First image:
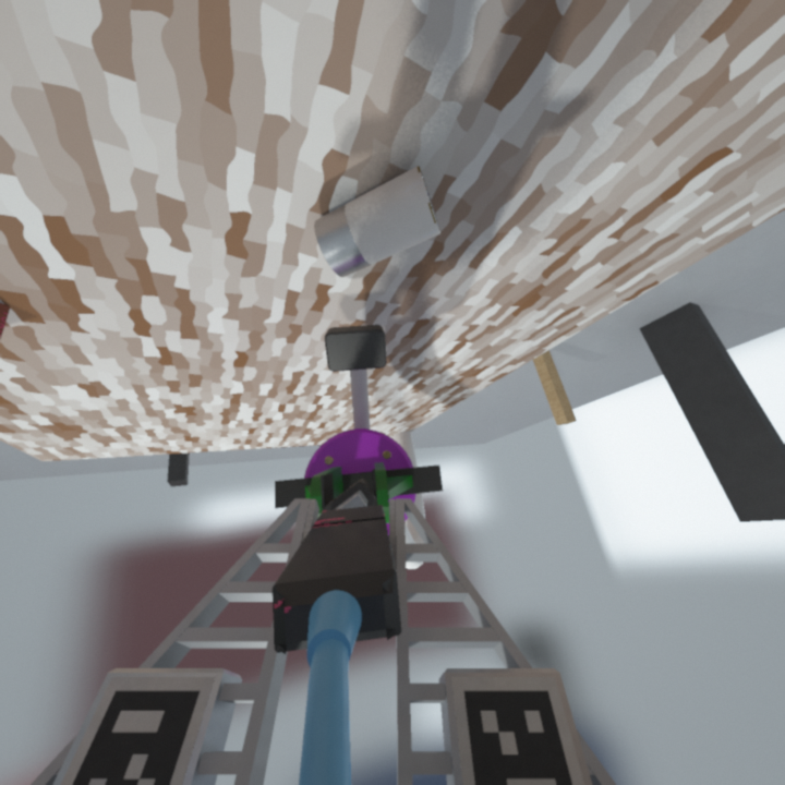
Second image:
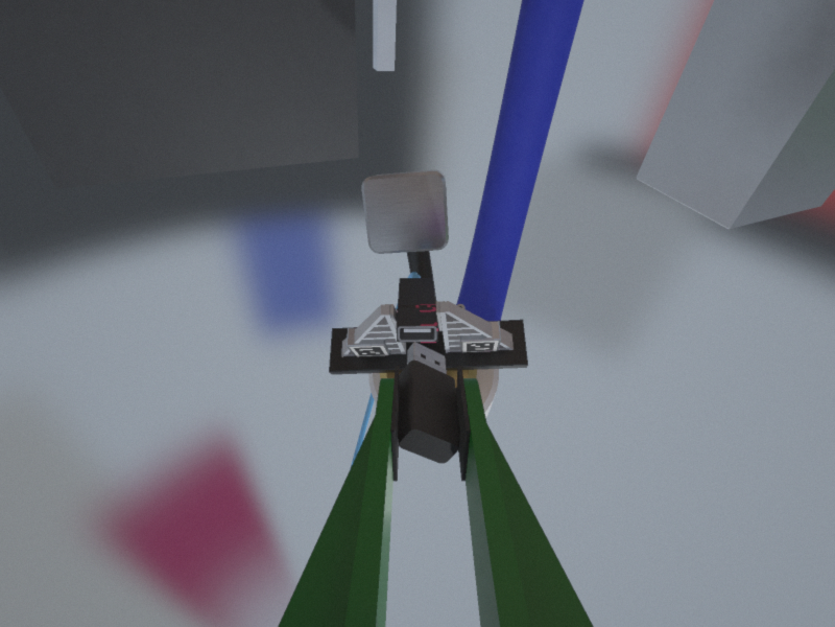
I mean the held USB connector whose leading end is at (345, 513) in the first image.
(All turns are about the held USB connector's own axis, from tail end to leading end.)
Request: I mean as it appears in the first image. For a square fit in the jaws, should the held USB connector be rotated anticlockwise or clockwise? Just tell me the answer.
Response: Clockwise
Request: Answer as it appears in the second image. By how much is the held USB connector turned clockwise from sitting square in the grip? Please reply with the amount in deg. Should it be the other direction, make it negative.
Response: 31
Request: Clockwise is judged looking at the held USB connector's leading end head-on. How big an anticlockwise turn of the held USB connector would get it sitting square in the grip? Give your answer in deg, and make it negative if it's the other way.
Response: -31
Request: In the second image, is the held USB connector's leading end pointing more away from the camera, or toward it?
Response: Away
